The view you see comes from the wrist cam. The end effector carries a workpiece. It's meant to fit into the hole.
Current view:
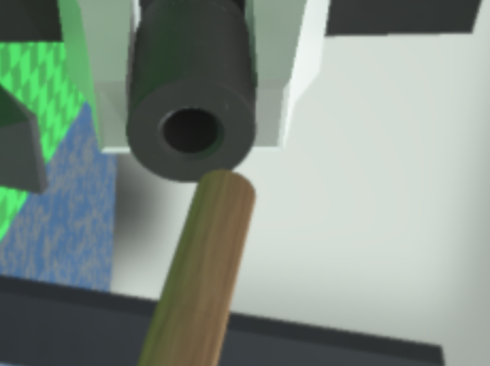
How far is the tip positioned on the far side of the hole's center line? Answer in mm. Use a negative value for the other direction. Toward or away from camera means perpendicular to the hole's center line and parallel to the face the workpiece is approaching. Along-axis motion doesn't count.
-7.9
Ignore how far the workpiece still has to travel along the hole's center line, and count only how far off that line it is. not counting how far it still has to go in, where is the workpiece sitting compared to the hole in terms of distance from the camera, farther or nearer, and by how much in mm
nearer, 7.9 mm
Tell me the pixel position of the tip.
(225,194)
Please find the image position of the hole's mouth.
(190,134)
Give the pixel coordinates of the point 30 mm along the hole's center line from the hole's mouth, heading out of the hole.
(189,241)
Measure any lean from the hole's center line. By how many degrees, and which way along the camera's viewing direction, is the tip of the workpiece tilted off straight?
4° away from the camera
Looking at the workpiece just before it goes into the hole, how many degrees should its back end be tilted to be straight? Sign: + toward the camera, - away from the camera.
-4°
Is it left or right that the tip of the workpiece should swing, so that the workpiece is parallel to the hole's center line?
Left
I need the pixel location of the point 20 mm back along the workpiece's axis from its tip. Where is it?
(202,276)
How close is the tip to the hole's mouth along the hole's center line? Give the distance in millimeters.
27.1 mm
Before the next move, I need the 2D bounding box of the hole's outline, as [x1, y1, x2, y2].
[162, 111, 218, 156]
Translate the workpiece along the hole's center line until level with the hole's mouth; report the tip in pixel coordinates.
(222,99)
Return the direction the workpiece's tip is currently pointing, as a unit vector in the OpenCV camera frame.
[0.27, -0.68, 0.68]
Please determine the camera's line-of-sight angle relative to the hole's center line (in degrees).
37
